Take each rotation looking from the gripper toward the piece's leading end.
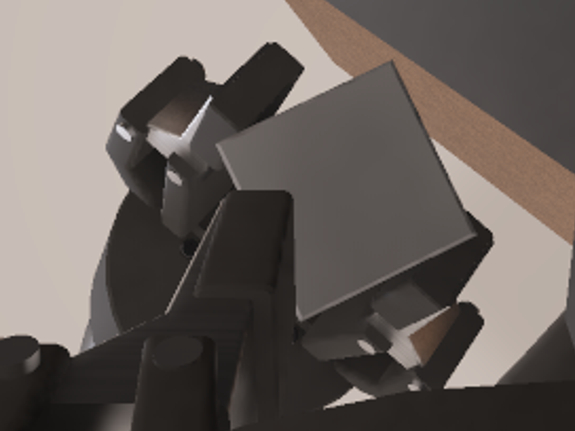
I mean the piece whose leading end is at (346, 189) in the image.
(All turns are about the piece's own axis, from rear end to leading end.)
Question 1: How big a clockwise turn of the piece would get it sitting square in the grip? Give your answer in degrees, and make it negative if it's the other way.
+23
